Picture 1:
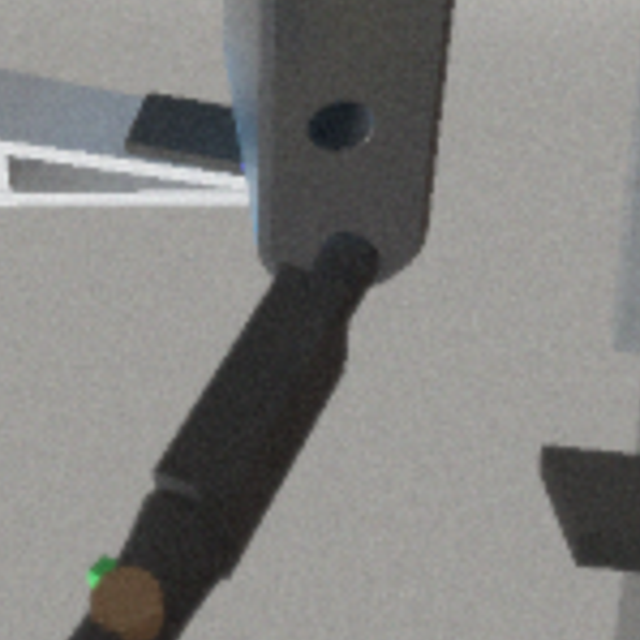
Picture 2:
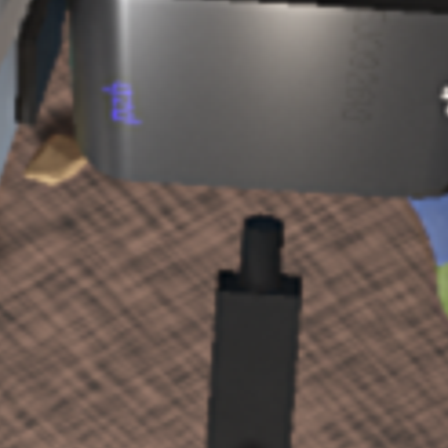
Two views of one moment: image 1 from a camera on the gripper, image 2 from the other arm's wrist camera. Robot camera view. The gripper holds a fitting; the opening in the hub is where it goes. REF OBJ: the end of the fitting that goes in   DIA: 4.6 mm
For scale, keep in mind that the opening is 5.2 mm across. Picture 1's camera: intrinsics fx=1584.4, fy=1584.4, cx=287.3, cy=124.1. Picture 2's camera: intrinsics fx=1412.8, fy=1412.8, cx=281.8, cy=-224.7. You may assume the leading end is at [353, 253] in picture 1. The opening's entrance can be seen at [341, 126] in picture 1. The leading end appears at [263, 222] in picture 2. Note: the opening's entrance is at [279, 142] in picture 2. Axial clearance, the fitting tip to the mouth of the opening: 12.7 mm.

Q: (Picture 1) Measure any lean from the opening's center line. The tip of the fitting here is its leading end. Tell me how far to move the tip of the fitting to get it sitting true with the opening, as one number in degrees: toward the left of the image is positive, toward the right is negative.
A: 32°

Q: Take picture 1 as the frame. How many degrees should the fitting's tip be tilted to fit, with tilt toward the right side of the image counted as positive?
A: -32°

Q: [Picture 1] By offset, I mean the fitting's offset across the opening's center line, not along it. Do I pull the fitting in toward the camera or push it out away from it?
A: Pull it in toward the camera, 1 mm.

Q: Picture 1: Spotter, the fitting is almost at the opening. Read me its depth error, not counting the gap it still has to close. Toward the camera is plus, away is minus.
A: -1 mm

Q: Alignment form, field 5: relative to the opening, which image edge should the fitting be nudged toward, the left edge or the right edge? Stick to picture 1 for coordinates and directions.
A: Right edge

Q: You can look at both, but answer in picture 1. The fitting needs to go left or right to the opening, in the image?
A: Right

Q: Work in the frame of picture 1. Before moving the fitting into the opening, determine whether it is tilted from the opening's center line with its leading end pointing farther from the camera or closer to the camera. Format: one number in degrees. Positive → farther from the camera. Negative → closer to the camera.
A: 7
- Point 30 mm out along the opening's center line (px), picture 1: [415, 432]
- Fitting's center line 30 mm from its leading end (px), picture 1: [162, 576]
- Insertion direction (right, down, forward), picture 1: [-0.14, -0.67, 0.73]
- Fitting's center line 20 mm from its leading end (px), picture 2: [251, 398]
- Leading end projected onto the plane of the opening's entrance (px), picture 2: [269, 150]
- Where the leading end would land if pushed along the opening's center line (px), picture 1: [327, 137]
